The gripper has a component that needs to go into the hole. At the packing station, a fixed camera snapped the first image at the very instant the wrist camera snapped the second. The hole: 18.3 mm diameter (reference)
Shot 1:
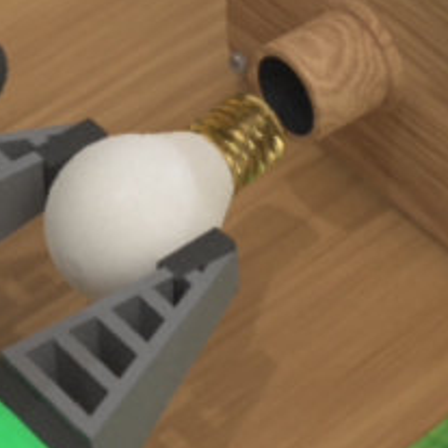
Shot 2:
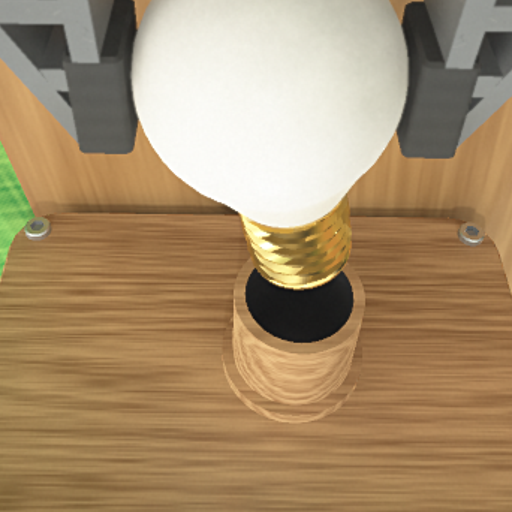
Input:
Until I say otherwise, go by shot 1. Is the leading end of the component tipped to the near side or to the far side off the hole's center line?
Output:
Far side
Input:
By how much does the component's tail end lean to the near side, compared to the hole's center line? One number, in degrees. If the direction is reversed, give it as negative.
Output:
8
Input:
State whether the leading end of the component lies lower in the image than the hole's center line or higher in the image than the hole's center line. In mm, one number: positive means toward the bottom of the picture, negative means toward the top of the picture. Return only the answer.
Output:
2.5
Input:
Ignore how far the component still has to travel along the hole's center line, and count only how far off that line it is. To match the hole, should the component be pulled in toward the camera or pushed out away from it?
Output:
Pulled in
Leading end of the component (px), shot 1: (256, 126)
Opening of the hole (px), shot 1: (285, 95)
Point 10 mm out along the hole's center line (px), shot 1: (247, 116)
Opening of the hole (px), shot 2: (299, 294)
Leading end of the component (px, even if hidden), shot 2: (301, 248)
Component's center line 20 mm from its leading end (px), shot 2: (286, 167)
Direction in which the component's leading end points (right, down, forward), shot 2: [0.16, 0.67, 0.73]
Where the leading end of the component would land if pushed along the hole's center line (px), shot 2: (297, 275)
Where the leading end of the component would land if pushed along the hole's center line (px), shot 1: (285, 109)
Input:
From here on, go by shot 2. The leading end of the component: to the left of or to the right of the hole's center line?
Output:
Left
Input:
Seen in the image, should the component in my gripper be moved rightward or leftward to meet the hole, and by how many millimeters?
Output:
Rightward, 0.7 mm
